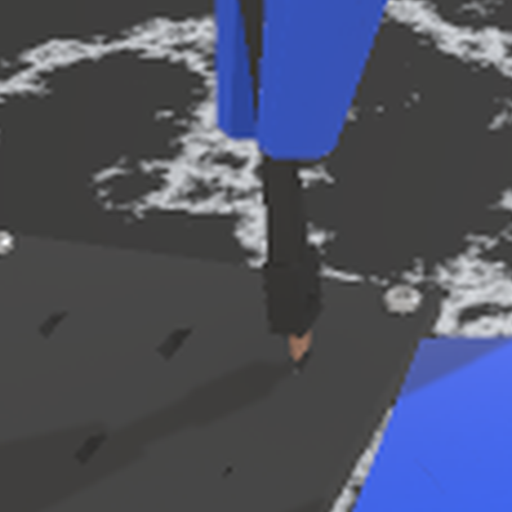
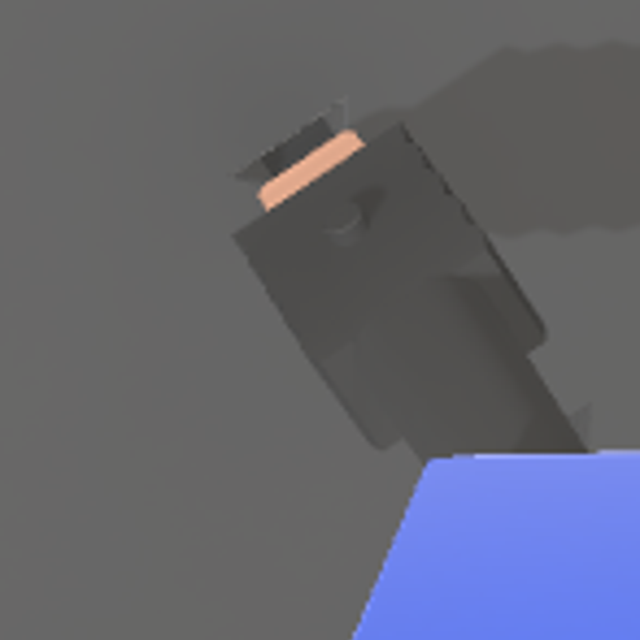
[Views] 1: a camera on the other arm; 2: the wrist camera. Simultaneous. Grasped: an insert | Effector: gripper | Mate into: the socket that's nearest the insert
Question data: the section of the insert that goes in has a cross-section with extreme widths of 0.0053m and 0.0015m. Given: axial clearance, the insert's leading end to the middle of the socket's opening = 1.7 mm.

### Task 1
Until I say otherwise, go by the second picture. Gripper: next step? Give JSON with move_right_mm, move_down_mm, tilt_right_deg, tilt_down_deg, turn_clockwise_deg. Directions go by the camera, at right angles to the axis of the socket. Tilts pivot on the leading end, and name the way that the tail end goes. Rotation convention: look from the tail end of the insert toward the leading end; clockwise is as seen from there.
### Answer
{"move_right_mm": 0.1, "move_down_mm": -0.1, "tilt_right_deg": 0, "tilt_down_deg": 0, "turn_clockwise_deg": 0}
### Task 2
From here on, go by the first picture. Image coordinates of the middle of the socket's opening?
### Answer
[300, 361]
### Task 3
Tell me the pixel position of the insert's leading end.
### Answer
[299, 352]
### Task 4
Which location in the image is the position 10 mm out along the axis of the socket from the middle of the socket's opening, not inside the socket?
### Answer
[295, 309]
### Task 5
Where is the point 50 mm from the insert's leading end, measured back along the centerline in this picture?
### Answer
[269, 66]
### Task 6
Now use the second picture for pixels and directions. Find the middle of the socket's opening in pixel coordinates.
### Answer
[302, 153]
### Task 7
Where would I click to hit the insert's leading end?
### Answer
[309, 169]
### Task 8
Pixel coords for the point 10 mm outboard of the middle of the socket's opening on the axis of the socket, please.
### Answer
[364, 244]
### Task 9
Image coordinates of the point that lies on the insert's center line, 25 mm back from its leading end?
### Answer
[482, 421]
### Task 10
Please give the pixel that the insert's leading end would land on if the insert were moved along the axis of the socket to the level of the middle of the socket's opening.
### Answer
[299, 154]
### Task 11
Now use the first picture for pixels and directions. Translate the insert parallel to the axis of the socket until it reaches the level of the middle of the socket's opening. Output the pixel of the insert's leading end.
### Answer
[300, 360]
